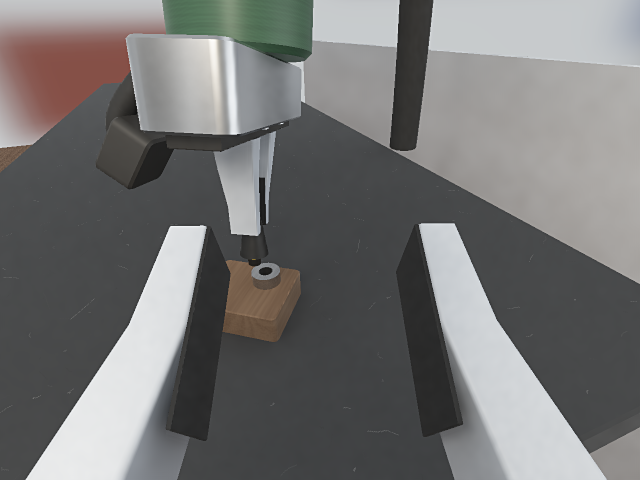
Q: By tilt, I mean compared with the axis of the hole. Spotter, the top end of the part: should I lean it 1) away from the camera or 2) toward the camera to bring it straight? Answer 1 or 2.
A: 2

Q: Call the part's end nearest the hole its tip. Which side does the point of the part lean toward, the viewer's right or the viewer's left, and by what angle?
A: The viewer's left, 5.3°

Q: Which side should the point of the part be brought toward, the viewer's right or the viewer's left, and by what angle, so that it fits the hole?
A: The viewer's right, 5.3°

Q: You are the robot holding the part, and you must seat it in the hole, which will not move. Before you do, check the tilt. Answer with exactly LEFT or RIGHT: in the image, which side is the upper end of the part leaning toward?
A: RIGHT

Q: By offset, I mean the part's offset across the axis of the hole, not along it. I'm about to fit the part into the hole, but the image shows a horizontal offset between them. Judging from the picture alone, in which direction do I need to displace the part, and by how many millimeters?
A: Right, 6.5 mm.

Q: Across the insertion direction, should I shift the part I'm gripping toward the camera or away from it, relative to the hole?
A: I should shift it away from the camera.
